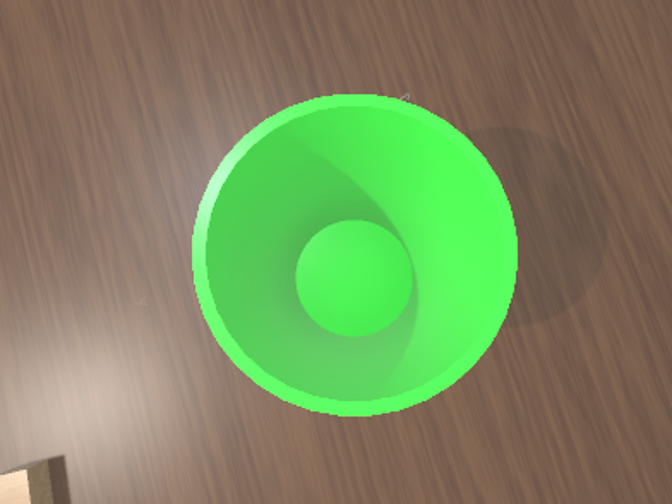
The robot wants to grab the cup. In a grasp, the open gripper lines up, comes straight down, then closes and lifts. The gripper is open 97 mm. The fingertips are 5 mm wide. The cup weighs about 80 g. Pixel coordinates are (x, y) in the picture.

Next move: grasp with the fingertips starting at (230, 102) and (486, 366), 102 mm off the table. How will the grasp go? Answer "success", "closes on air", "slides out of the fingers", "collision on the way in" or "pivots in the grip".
closes on air
